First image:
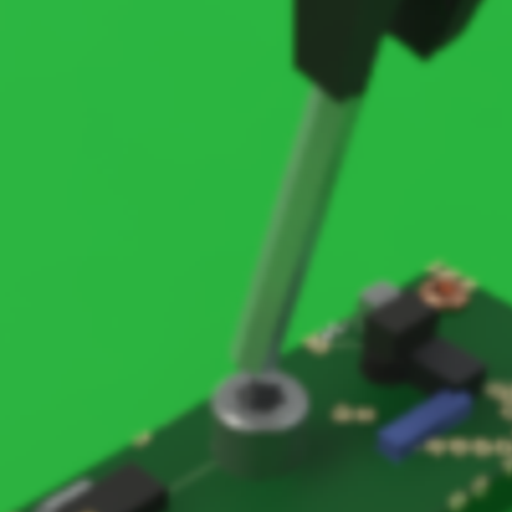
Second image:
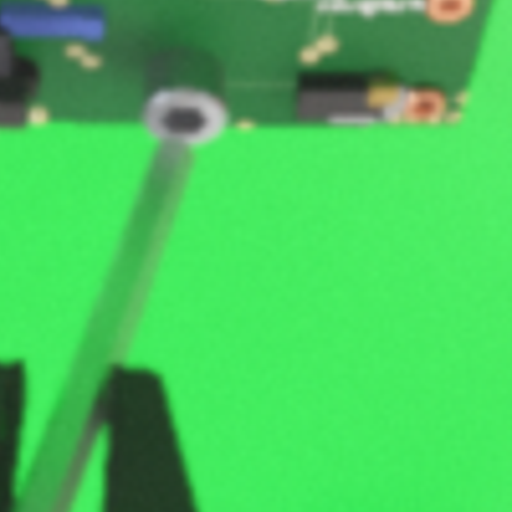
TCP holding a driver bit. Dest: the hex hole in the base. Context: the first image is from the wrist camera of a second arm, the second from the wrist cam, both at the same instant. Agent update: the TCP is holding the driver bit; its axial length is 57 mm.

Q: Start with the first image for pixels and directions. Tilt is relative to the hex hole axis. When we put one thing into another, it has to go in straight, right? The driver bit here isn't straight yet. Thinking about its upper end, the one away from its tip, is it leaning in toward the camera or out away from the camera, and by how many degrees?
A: Out away from the camera, 7 degrees.

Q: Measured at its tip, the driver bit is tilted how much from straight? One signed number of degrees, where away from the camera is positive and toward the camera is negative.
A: -7°

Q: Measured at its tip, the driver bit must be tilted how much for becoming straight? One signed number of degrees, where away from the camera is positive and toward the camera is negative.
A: +7°

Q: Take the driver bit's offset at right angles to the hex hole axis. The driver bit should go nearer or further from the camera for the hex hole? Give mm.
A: Nearer, 2 mm.

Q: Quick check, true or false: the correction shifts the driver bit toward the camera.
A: True

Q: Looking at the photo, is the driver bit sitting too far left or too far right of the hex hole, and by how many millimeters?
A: Too far left, 1 mm

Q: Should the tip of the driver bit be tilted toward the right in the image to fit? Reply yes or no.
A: yes

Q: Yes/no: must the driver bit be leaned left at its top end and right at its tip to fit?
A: yes

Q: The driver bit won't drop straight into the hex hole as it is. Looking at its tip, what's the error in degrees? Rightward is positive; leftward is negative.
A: -13°
